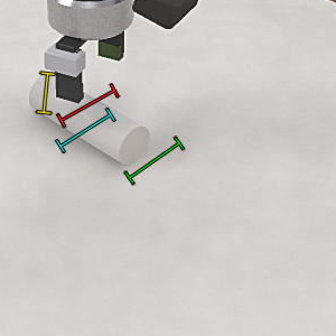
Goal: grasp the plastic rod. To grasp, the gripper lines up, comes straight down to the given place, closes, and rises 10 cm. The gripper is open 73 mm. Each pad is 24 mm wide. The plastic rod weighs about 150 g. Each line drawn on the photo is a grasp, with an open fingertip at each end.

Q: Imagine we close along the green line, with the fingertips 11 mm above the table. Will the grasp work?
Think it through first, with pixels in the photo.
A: Open fingertips: (129, 177) and (179, 143)
Way in: clear.
Between the pads: nothing. They close 7 mm to the side of it.
Answer: No.
